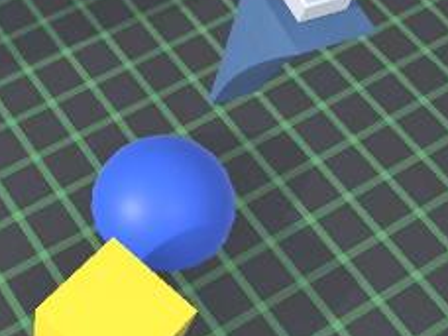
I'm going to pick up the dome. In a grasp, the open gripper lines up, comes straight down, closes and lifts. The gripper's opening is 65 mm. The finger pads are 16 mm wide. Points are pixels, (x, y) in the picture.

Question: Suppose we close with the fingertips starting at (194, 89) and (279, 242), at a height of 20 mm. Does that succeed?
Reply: No.
